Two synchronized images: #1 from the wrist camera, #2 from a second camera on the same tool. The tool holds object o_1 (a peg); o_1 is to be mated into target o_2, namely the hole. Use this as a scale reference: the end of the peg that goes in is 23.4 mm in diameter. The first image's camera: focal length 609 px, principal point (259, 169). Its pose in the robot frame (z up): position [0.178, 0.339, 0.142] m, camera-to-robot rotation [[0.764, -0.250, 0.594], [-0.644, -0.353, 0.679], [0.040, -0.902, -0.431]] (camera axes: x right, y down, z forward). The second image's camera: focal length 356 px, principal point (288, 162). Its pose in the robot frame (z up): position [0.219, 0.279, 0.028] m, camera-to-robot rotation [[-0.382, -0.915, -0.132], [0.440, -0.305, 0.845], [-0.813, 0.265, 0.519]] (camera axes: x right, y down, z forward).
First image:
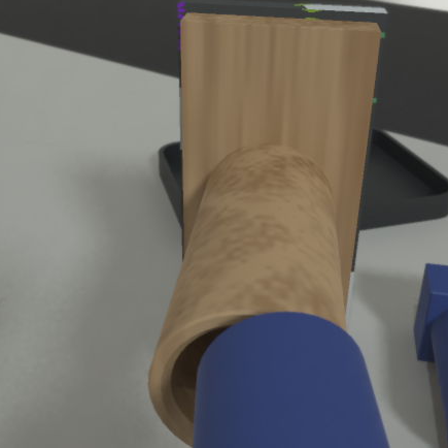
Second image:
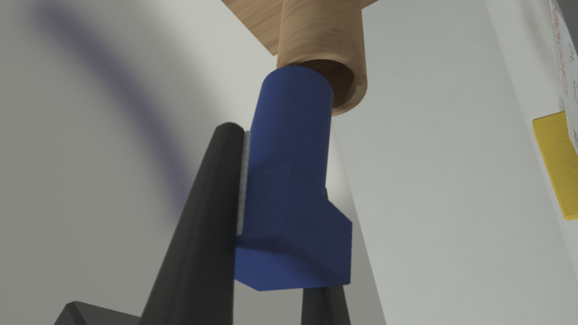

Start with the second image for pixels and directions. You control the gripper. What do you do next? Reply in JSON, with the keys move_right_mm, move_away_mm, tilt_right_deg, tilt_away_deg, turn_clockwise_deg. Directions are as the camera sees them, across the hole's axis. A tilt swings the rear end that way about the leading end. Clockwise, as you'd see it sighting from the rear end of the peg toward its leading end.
{"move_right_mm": 7.5, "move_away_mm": 0.2, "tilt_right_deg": 4, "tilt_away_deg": 4, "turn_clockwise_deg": 0}
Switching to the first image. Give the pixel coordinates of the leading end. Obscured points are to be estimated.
(280, 371)
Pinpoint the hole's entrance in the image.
(249, 394)
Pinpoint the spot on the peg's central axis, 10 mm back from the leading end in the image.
(287, 429)
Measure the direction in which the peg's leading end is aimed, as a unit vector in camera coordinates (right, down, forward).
[-0.05, -0.41, 0.91]
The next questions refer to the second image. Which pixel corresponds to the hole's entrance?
(320, 89)
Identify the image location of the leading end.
(297, 91)
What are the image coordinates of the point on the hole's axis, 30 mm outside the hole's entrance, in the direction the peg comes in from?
(319, 168)
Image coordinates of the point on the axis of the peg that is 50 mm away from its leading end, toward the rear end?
(273, 232)
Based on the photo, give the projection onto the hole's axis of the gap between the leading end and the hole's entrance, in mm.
1 mm
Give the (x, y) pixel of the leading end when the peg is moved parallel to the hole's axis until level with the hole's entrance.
(297, 88)
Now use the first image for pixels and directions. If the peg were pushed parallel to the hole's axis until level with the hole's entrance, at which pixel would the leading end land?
(281, 365)
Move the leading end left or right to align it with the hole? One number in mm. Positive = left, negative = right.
+4
